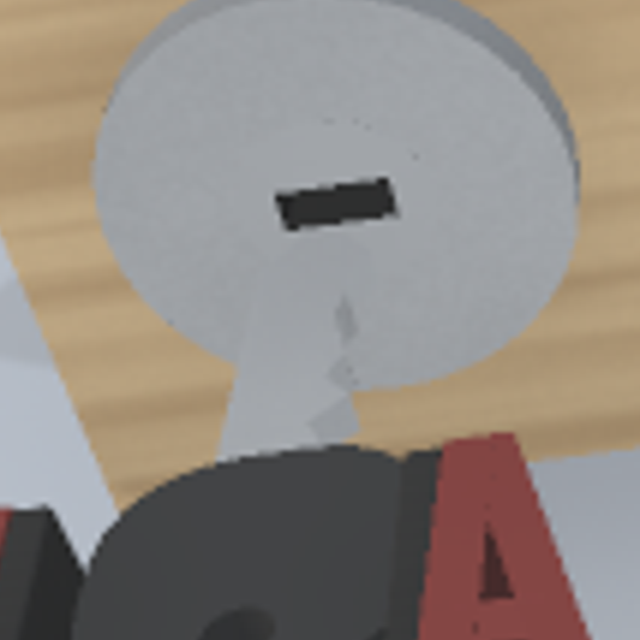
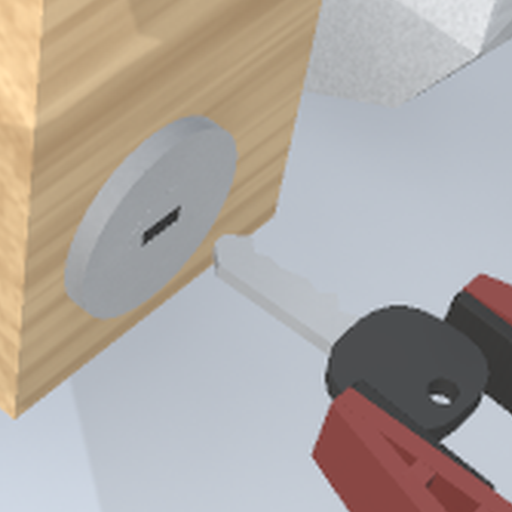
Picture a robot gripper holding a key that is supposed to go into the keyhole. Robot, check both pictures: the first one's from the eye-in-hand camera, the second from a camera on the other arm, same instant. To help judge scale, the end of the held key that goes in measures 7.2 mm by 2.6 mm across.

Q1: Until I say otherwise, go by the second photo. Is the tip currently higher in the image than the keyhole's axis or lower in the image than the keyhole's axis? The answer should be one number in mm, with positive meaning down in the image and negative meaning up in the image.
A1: -2.7
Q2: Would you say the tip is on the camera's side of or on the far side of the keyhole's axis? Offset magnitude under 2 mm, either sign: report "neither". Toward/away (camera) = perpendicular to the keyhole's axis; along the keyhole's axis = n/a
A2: neither
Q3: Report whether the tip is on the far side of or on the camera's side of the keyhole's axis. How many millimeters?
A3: Camera's side, 1.5 mm
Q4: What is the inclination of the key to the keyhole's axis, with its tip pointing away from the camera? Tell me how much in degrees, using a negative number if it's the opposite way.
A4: 1.4
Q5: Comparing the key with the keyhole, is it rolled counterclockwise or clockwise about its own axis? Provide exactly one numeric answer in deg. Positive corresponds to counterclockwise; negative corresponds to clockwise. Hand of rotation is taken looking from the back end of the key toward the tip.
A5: 1.2
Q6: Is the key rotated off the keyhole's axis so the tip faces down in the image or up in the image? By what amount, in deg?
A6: Down, 1.3 deg
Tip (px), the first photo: (329, 249)
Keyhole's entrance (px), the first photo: (336, 204)
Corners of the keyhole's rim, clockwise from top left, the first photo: (273, 193), (388, 177), (399, 215), (286, 231)
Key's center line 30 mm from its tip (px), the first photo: (266, 566)
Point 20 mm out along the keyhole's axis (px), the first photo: (302, 395)
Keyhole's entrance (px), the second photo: (160, 225)
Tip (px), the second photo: (218, 244)
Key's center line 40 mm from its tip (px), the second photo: (458, 411)
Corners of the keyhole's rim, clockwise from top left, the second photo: (143, 232), (180, 204), (178, 219), (141, 247)
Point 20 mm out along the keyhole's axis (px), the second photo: (270, 307)
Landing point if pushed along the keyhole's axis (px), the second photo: (169, 207)
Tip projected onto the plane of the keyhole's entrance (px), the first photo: (344, 166)
